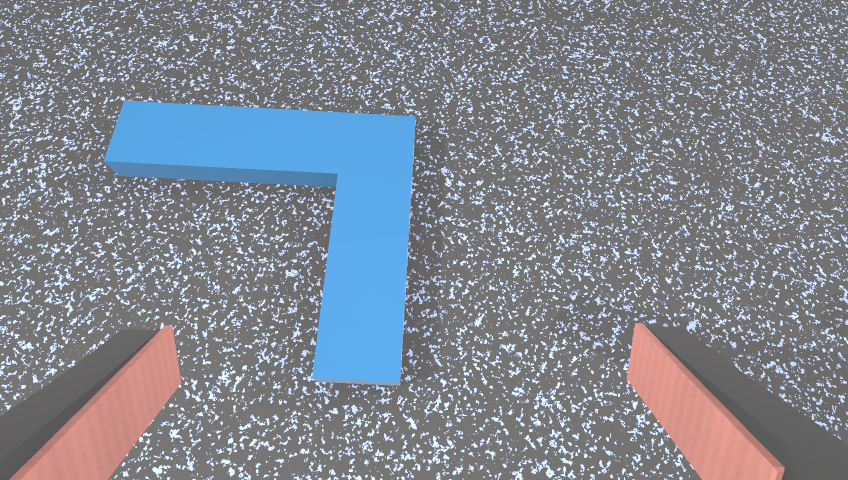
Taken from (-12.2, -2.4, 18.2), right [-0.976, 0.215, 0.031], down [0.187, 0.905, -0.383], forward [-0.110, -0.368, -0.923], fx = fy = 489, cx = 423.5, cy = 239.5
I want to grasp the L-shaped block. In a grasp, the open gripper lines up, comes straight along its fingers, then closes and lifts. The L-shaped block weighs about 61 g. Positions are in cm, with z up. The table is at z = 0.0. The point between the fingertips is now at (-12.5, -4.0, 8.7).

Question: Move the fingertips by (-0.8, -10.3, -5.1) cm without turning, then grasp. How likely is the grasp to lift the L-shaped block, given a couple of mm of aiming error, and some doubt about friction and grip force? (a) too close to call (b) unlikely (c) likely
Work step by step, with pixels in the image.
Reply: Open fingertips: (252, 91) and (488, 94)
Their height above the table: 3.7 cm
Way in: clear.
Between the pads: nothing. They close 3.3 cm to the side of it.
Answer: b

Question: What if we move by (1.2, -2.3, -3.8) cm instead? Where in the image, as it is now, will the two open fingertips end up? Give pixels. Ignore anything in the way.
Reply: (189, 305) and (501, 304)

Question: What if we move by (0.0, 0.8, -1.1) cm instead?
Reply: (203, 404) and (621, 400)

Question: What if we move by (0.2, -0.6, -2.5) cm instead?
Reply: (213, 347) and (570, 345)
